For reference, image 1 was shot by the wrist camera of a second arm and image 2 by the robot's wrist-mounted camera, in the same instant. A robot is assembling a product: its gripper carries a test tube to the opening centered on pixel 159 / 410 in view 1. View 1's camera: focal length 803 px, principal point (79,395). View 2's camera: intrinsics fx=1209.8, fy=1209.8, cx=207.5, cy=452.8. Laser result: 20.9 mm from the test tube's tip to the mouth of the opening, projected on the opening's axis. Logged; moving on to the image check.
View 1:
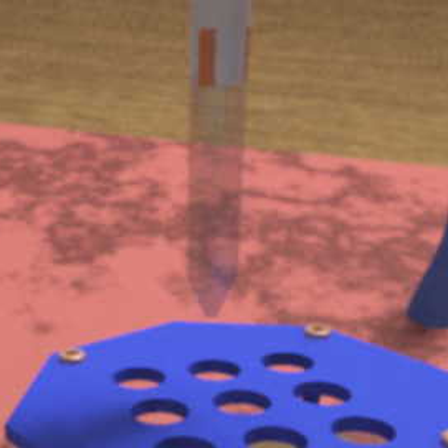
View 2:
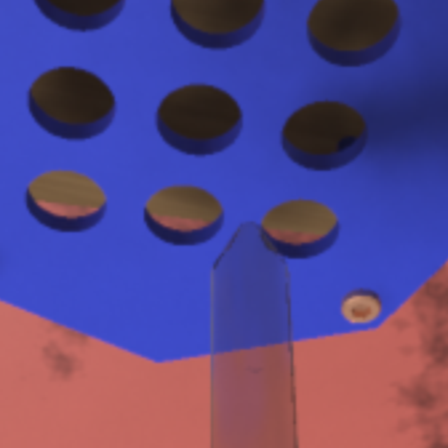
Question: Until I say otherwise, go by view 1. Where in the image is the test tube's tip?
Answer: (210,315)
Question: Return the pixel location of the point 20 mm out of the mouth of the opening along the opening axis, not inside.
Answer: (160,325)
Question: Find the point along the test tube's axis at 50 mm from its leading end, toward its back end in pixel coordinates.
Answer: (218,64)
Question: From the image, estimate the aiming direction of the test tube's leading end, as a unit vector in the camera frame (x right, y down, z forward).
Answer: [0.04, 0.89, 0.45]
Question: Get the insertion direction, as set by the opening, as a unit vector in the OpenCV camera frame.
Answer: [0.03, 0.91, 0.42]
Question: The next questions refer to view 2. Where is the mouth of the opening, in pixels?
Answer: (324,136)
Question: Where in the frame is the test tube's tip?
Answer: (248,228)
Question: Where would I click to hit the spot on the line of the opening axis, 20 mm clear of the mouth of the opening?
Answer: (329,227)
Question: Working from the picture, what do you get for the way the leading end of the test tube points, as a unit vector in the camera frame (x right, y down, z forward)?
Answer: [0.00, -0.78, 0.62]
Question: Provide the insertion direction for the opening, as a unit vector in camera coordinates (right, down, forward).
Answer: [0.02, -0.80, 0.60]
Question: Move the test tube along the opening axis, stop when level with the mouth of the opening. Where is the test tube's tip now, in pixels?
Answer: (248,133)
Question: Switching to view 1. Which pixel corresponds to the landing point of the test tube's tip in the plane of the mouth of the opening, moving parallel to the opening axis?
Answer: (207,403)
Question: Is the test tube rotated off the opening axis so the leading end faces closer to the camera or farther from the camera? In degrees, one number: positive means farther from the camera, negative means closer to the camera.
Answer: 2
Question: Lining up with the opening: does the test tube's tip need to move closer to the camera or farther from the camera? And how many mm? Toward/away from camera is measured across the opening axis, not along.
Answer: Closer, 4.5 mm
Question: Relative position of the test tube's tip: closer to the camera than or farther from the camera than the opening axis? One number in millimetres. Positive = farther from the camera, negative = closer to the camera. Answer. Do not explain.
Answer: 4.5
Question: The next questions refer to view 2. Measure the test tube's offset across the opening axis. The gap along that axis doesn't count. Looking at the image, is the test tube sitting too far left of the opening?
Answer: Yes
